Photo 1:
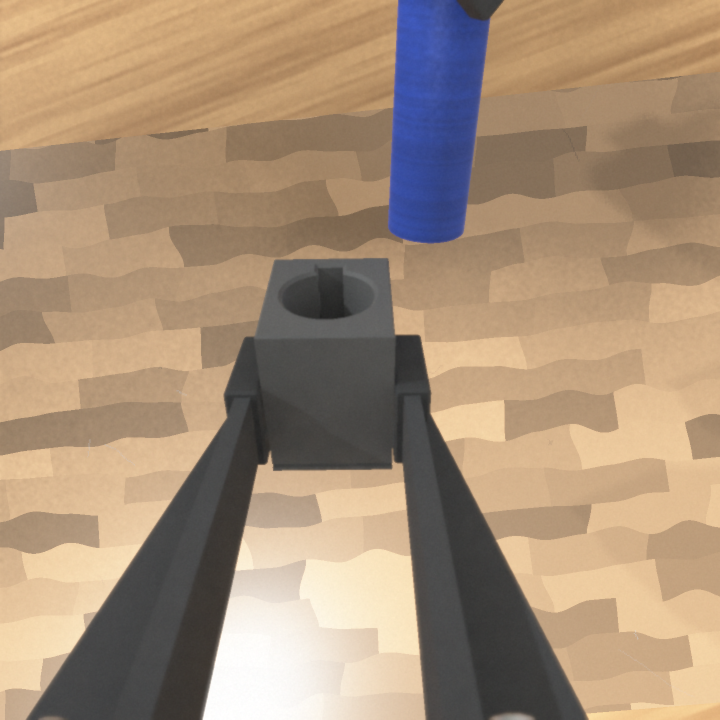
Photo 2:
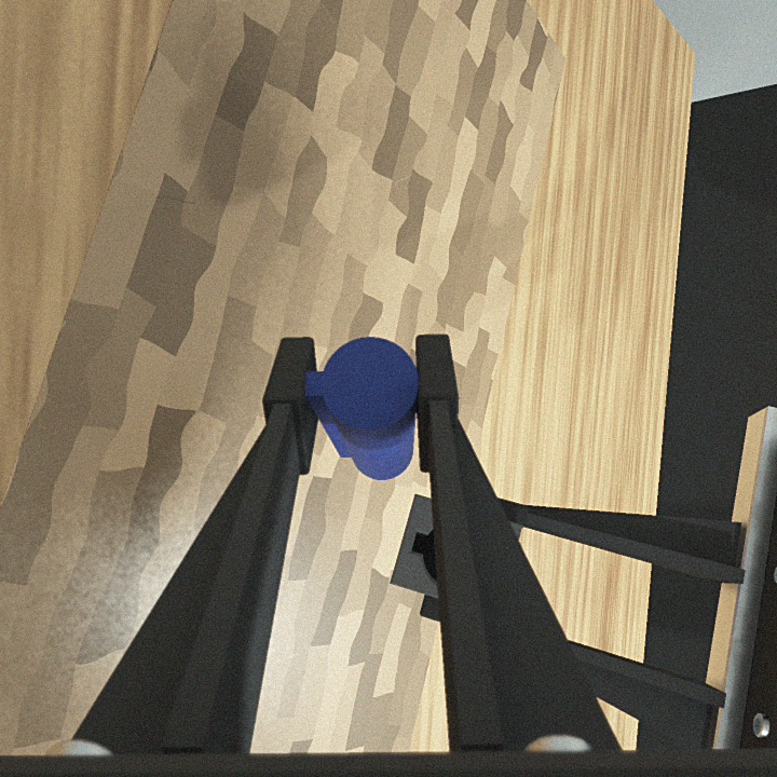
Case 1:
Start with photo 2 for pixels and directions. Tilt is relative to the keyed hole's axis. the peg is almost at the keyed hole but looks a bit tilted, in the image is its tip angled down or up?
its tip is angled down.

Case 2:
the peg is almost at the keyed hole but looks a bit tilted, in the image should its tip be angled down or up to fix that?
its tip should be angled up.

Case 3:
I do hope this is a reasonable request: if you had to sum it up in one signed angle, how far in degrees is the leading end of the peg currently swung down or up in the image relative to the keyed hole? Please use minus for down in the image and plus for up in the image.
-2°

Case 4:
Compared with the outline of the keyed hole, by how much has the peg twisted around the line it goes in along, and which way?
Anticlockwise, 17°.

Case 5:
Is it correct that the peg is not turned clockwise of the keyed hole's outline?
Yes

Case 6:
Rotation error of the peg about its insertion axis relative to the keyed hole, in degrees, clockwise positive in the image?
-17

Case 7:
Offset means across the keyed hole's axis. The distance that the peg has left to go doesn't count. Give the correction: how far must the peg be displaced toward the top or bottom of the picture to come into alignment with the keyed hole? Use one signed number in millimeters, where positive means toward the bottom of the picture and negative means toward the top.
+26.2 mm

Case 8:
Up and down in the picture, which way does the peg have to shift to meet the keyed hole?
Down

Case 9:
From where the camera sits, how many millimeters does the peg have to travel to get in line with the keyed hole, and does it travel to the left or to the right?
18.6 mm, to the right

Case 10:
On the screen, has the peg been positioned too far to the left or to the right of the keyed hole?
It has been positioned too far to the left.

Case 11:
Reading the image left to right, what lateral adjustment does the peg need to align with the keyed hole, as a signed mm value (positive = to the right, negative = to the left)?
+18.6 mm
